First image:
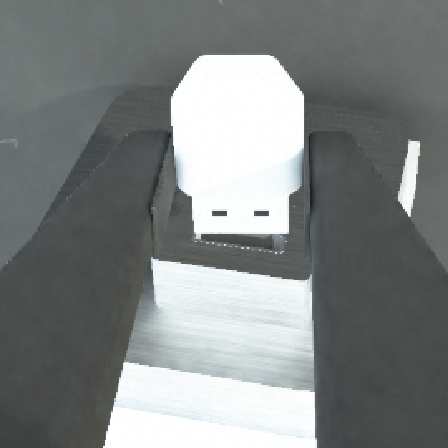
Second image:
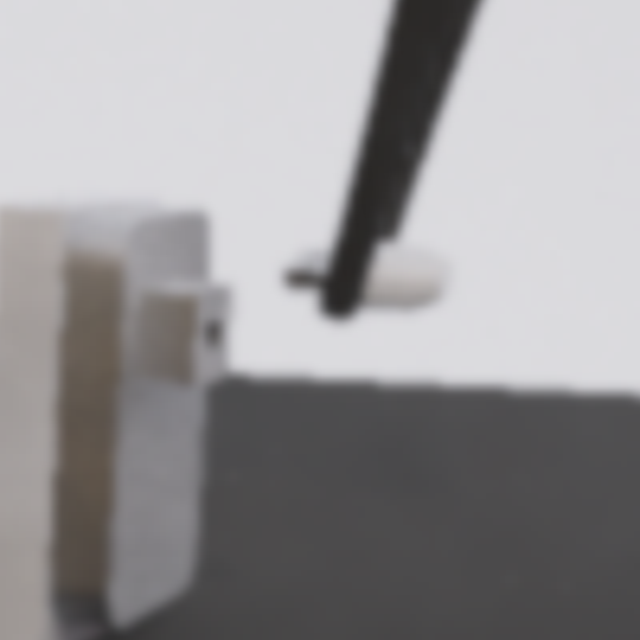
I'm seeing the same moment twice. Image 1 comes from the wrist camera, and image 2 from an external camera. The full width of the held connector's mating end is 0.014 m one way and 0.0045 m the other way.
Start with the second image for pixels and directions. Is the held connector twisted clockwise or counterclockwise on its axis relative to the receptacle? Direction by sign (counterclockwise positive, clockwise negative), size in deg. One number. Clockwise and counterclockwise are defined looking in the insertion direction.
12
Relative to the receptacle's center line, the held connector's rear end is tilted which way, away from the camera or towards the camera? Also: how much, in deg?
0°
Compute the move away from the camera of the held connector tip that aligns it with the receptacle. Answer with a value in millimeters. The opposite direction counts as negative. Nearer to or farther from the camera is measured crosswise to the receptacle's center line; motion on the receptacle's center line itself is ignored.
5
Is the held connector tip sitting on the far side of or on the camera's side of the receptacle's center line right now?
Camera's side
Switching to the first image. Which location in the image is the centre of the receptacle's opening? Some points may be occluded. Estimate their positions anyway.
(240, 234)
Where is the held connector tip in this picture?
(241, 224)
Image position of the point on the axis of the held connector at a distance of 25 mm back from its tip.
(237, 90)
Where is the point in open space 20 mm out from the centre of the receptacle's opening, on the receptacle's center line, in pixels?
(237, 142)
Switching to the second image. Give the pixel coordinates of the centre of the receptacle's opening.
(214, 334)
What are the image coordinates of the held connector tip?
(291, 270)
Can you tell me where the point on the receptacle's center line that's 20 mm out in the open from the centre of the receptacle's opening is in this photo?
(318, 341)
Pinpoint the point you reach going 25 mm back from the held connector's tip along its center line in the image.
(424, 279)
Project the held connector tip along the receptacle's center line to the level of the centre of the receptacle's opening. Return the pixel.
(213, 265)
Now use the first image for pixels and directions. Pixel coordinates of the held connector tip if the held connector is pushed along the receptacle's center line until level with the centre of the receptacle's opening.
(244, 292)
